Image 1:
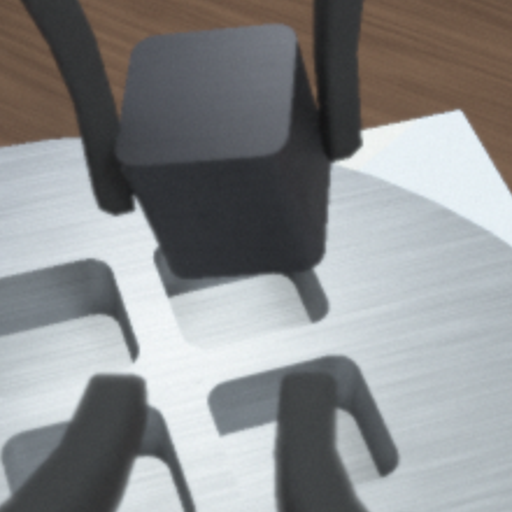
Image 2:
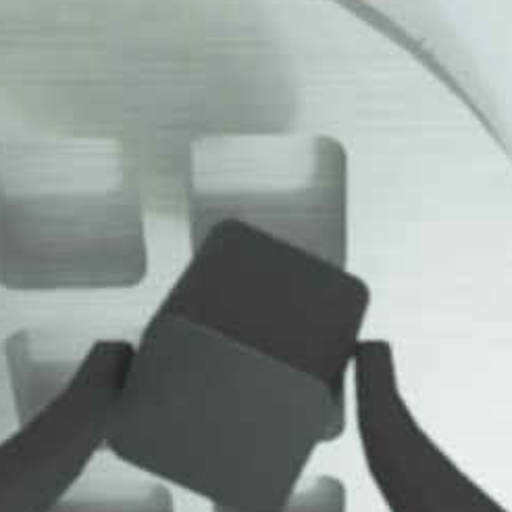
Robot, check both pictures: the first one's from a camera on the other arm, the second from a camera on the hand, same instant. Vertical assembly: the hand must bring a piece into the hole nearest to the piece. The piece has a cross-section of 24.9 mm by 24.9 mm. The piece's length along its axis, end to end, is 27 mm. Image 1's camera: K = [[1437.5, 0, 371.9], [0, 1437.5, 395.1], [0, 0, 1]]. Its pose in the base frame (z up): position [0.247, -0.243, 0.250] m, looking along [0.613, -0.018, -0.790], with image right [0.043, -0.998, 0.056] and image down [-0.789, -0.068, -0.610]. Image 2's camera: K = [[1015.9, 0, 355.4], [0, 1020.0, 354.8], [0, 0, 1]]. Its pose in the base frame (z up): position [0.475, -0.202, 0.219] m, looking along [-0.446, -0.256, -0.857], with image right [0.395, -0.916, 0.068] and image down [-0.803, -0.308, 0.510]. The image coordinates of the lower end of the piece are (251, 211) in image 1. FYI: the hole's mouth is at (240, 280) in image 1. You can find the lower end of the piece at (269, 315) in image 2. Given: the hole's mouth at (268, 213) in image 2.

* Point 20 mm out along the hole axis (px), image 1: (238, 197)
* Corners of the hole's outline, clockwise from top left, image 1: (147, 244), (288, 213), (336, 318), (188, 354)
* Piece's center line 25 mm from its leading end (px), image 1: (210, 103)
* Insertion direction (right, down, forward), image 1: [-0.06, 0.61, 0.79]
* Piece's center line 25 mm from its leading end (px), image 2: (221, 414)
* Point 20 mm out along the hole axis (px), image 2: (267, 266)
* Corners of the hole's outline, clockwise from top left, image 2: (181, 136), (347, 134), (347, 283), (193, 286)
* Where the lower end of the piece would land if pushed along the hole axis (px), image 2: (270, 249)
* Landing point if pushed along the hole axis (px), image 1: (252, 307)

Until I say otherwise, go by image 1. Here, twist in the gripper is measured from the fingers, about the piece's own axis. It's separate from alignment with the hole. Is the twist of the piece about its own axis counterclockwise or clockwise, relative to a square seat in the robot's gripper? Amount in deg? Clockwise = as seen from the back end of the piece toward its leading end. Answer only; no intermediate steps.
Clockwise, 23 deg

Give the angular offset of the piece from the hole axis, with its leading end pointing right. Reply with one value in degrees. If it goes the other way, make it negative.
13

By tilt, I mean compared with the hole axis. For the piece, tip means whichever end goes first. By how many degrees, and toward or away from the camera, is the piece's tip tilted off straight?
6 degrees, away from the camera.

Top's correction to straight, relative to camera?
6° away from the camera.

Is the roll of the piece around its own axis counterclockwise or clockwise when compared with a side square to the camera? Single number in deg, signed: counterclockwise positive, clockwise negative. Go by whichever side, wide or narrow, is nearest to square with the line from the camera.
-21

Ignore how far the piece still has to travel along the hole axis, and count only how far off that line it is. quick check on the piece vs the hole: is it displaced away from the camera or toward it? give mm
toward the camera, 6.2 mm

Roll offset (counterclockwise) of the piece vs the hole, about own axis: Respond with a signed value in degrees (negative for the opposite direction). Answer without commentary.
-23

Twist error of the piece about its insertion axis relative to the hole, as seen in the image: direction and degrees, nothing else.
clockwise 23°
